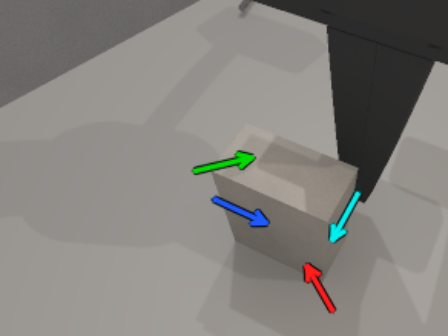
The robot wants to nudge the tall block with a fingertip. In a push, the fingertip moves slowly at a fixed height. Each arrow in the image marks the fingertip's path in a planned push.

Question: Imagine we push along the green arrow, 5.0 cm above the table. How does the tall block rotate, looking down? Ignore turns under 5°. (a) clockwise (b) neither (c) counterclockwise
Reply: a

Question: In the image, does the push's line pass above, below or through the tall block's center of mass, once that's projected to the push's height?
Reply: Above it

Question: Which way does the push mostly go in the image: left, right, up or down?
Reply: right

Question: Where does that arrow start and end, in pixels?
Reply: From (194, 170) to (251, 157)
